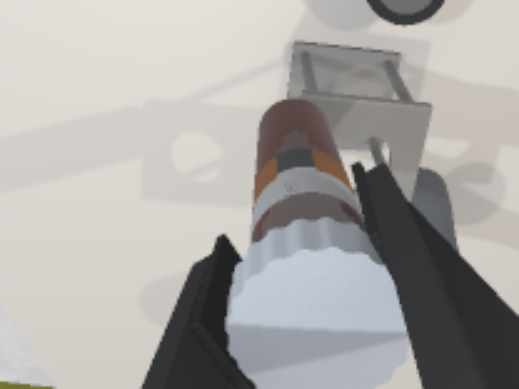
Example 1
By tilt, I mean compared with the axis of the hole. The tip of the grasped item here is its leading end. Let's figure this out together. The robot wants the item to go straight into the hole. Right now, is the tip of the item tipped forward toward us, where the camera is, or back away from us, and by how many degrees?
Back away from us, 11 degrees.
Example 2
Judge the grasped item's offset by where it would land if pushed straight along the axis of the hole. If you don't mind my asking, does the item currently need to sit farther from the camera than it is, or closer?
farther
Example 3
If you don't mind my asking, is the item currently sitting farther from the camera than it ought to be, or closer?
closer
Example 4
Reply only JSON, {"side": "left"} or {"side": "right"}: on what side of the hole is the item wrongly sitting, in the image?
{"side": "left"}
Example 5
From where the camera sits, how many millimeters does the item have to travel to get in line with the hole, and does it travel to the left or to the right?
20.6 mm, to the right
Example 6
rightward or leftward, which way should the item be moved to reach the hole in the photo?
rightward
